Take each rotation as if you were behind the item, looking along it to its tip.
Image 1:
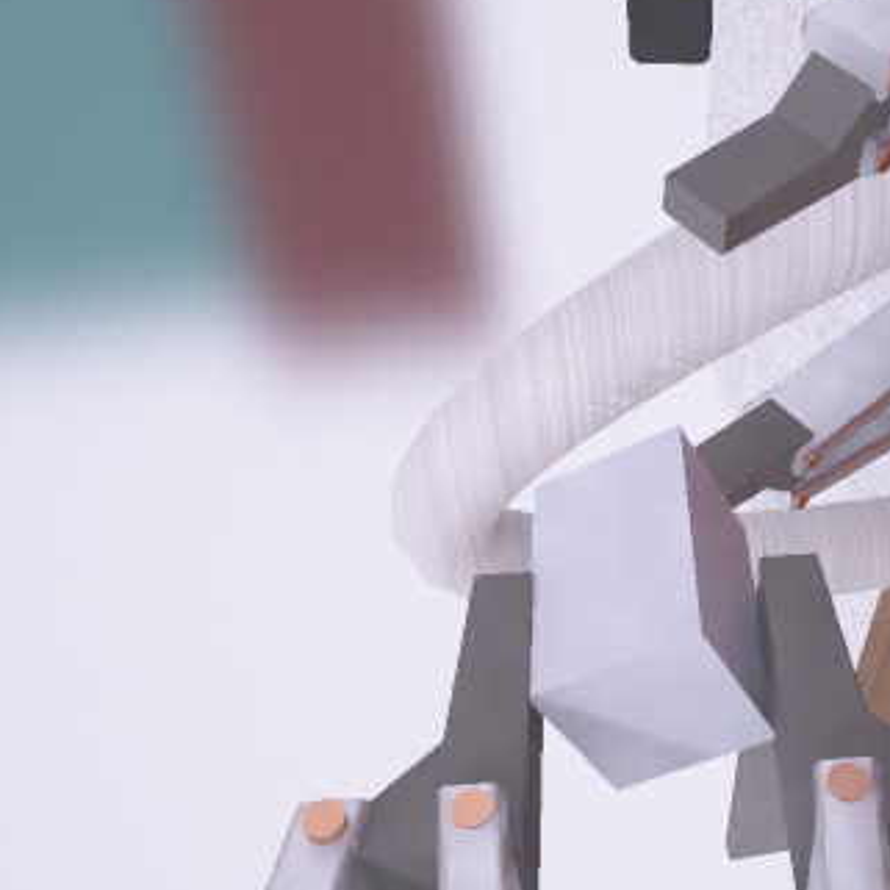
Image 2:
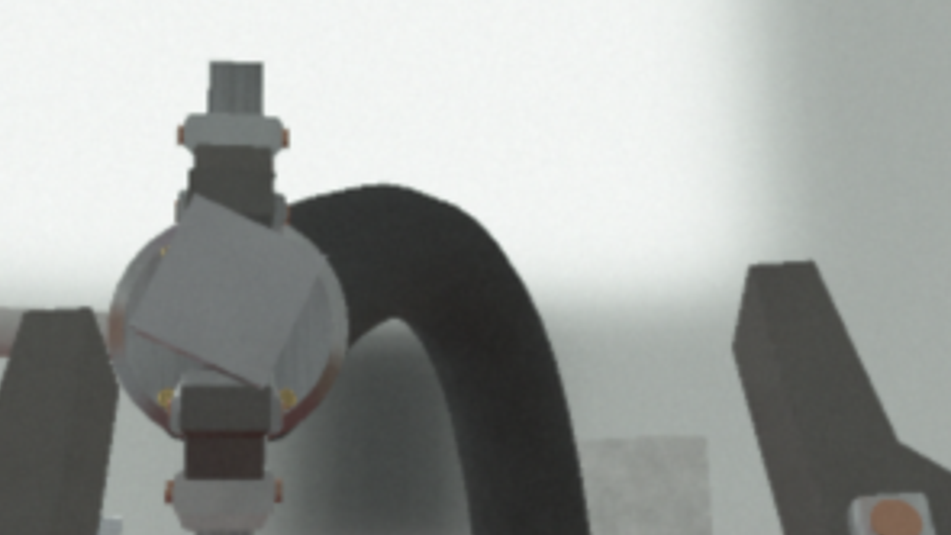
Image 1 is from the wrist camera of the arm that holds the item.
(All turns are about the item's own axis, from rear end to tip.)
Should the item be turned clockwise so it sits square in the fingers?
Yes
